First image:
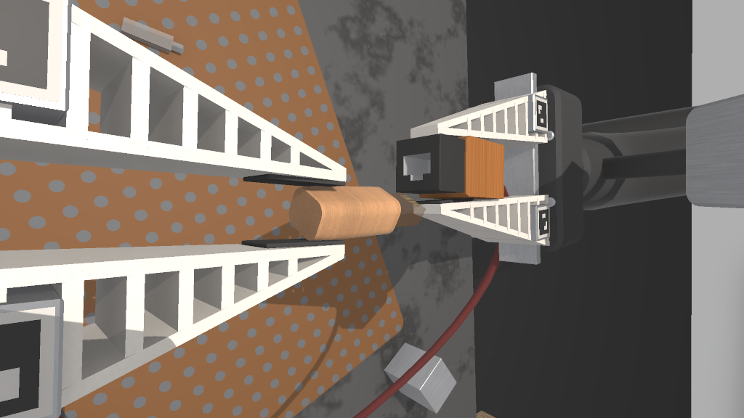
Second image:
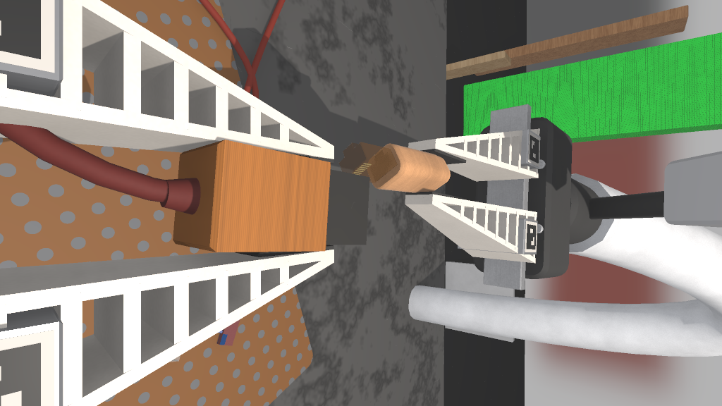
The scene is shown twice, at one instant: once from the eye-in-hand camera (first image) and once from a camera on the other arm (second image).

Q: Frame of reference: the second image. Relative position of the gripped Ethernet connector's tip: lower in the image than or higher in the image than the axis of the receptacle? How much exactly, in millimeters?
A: Higher, 15.9 mm

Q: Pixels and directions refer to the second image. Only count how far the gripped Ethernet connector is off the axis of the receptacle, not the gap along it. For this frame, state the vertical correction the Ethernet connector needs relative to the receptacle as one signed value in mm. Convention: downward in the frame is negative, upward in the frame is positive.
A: -15.9 mm

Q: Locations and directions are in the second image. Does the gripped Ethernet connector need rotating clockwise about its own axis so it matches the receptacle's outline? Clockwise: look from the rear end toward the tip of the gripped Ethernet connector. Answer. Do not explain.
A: No

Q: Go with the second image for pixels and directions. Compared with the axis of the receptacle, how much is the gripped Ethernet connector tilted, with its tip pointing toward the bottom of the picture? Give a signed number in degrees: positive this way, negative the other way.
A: 2

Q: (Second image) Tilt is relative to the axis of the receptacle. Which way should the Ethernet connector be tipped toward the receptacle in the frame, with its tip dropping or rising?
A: rising

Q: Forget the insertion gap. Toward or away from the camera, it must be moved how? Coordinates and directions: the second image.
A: Toward the camera
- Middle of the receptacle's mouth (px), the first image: (416, 164)
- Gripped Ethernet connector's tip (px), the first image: (411, 208)
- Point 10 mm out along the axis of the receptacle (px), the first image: (398, 161)
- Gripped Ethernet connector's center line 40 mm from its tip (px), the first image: (323, 212)
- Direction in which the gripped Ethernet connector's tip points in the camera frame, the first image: [0.71, -0.04, 0.70]
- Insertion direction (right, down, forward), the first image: [0.71, 0.00, 0.70]
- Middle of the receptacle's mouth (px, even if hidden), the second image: (345, 210)
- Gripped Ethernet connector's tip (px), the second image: (352, 160)
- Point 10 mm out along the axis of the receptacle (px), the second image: (367, 212)
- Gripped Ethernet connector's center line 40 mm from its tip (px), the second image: (424, 173)
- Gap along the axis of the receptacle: 2.3 mm
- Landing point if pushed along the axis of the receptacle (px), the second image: (346, 159)
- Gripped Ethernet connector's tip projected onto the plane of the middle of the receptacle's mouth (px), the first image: (415, 208)
